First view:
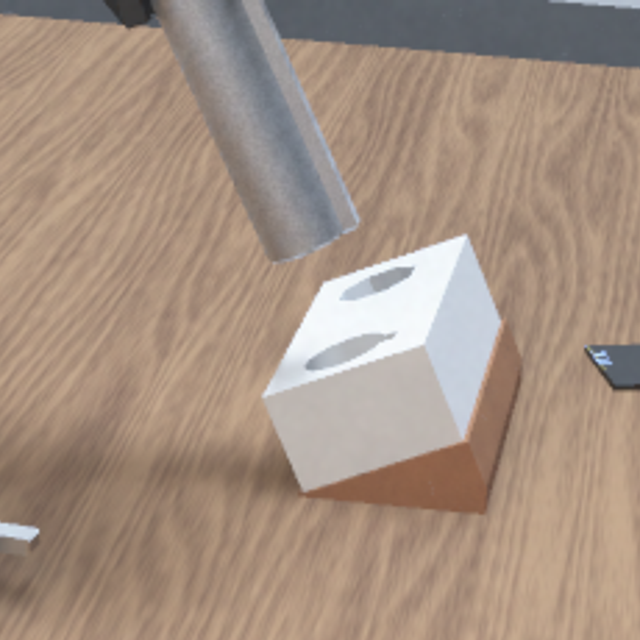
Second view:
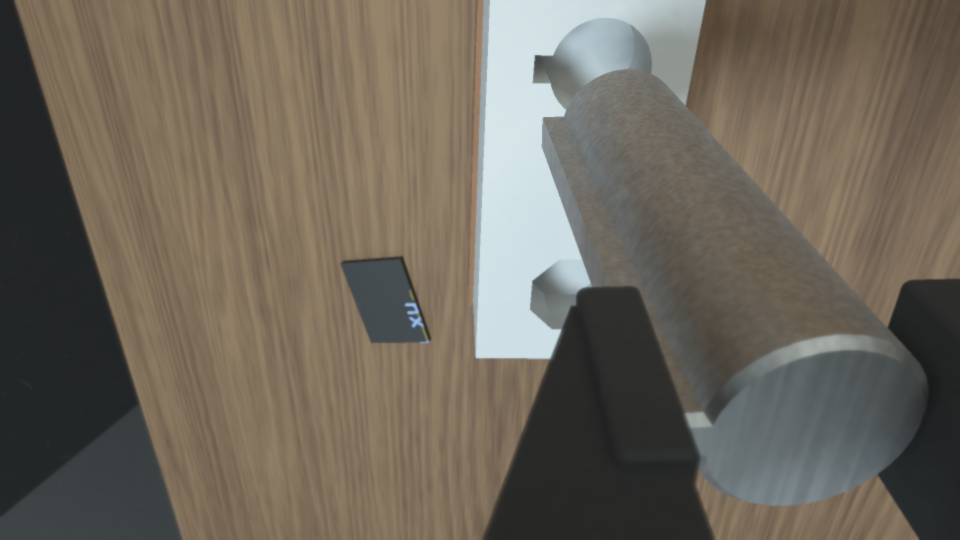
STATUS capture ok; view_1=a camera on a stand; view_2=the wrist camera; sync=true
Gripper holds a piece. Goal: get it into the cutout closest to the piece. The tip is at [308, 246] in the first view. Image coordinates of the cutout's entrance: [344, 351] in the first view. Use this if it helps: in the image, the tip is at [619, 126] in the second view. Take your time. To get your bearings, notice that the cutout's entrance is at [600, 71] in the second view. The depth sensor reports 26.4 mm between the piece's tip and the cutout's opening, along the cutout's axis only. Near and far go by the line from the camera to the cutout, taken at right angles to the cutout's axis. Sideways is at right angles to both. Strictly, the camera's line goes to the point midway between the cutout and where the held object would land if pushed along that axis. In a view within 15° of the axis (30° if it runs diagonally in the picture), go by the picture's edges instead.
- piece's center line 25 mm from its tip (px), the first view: [264, 148]
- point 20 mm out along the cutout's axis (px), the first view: [312, 275]
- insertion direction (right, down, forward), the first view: [0.34, 0.85, 0.39]
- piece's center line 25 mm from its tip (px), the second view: [660, 192]
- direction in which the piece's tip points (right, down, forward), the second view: [-0.07, -0.54, 0.84]
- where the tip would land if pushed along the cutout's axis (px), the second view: [592, 80]
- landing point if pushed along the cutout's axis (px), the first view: [351, 347]
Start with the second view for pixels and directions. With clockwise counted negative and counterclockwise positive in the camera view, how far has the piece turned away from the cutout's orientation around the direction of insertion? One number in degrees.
+3°
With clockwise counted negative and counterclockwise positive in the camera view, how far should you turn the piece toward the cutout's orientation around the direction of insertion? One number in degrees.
-3°
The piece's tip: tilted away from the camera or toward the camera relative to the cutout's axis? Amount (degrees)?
2° toward
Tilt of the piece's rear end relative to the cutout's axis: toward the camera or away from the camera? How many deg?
2° away
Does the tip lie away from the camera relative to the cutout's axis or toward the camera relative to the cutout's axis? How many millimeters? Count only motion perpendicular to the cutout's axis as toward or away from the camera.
1 mm away
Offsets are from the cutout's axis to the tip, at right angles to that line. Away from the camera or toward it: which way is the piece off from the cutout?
away
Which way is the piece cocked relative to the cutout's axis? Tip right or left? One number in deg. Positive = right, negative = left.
-1
